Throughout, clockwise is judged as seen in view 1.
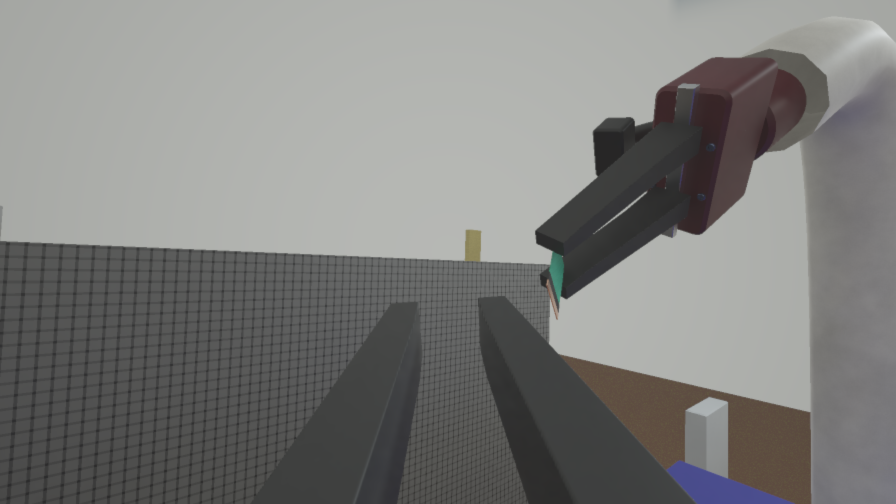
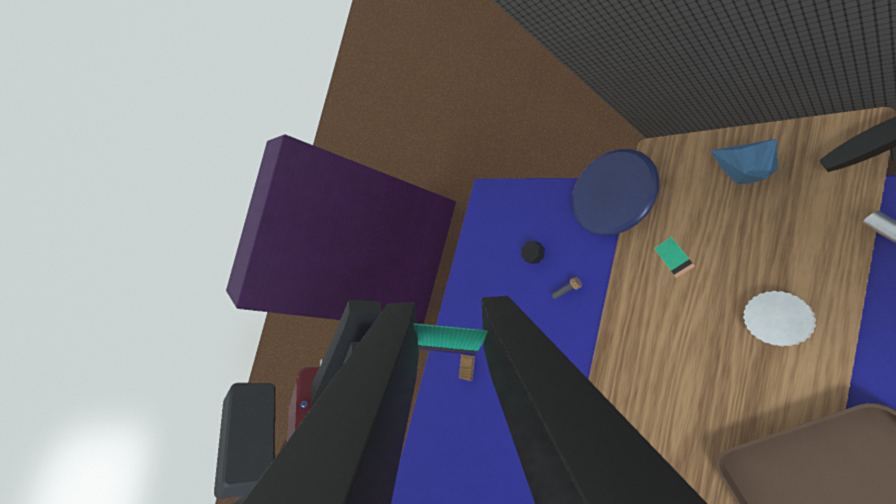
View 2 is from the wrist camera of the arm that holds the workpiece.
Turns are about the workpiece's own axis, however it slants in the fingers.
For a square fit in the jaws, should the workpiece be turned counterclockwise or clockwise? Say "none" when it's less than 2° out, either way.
Clockwise
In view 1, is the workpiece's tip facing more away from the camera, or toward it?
Toward
